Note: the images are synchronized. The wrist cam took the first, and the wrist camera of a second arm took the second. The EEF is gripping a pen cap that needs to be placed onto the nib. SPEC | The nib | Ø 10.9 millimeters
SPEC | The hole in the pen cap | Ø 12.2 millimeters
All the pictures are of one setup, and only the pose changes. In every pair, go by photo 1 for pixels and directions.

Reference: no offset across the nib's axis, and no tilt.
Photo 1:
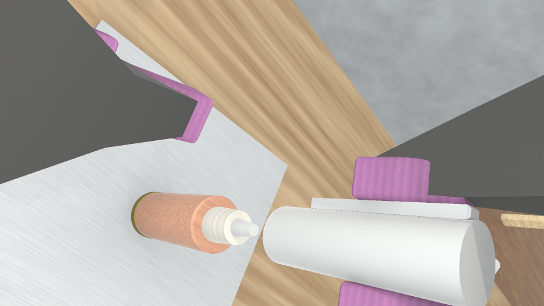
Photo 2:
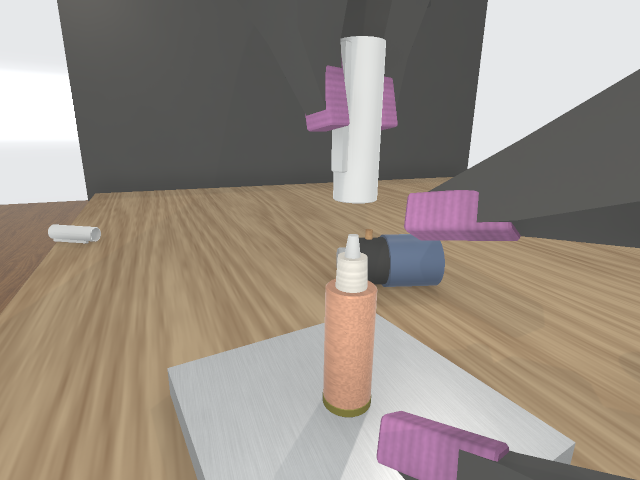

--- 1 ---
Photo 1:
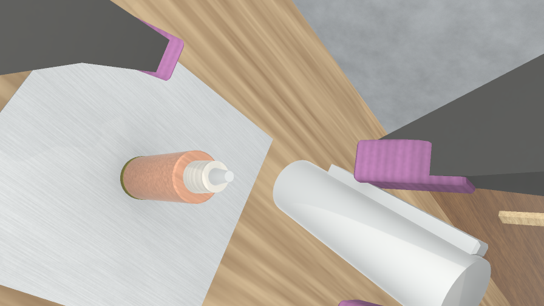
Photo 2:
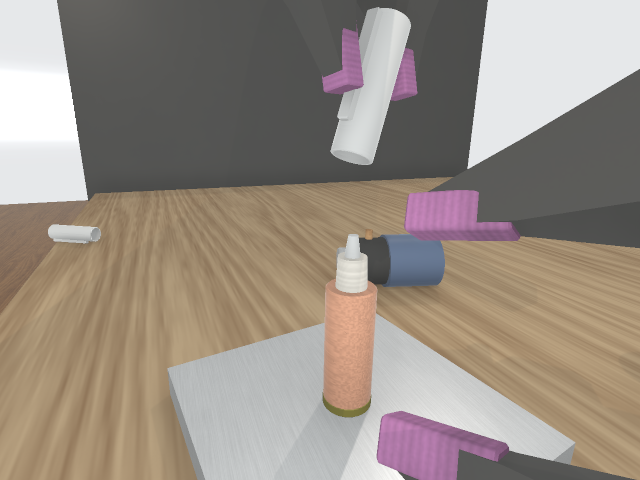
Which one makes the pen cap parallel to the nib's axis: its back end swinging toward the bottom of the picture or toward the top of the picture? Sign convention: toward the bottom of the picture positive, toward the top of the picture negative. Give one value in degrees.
-22
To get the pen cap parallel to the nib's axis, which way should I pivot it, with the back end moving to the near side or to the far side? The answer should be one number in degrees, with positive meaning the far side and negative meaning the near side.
+5
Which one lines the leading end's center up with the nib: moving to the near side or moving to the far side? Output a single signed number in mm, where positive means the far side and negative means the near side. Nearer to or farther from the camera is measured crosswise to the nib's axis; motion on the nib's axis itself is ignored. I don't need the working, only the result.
-3.0

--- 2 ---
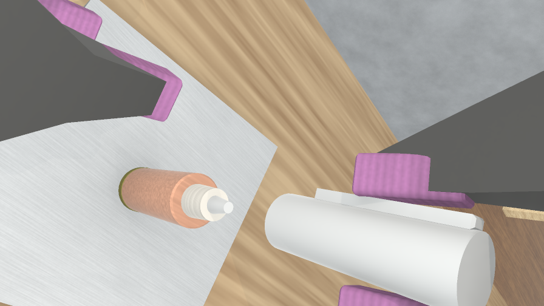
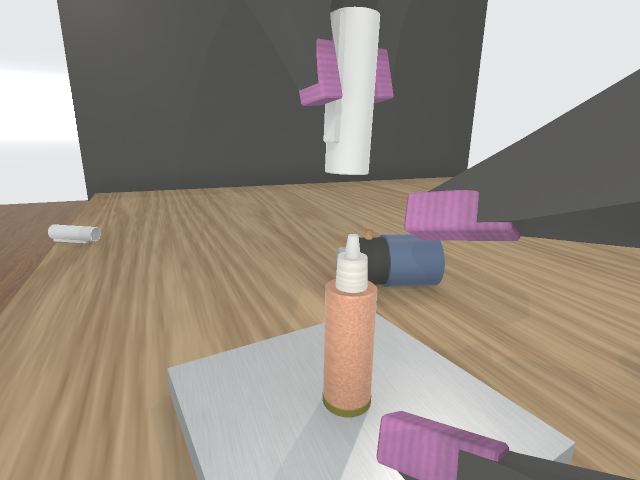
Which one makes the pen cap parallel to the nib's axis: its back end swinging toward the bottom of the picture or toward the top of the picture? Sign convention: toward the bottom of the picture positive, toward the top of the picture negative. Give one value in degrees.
-3
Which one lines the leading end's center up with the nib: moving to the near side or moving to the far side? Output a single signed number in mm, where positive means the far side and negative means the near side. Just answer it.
-4.1

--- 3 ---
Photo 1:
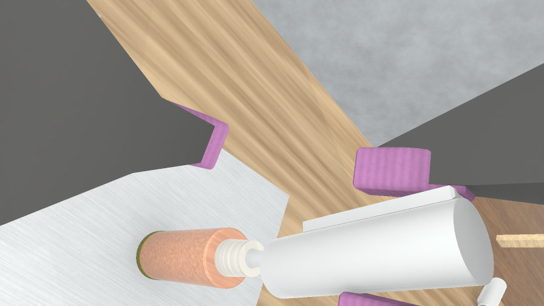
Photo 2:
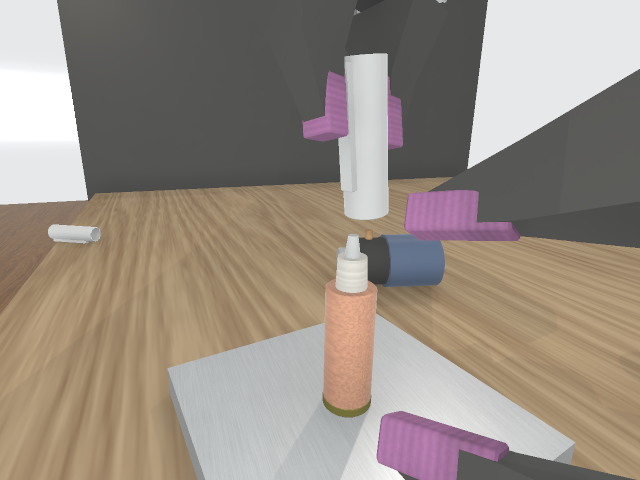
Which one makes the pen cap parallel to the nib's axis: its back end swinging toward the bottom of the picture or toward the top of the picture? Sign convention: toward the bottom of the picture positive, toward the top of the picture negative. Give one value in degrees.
+8
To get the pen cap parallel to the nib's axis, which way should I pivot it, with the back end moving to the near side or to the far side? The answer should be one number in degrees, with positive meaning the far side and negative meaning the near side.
0
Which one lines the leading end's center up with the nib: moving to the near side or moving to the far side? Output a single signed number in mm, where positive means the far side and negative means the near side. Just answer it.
+3.3
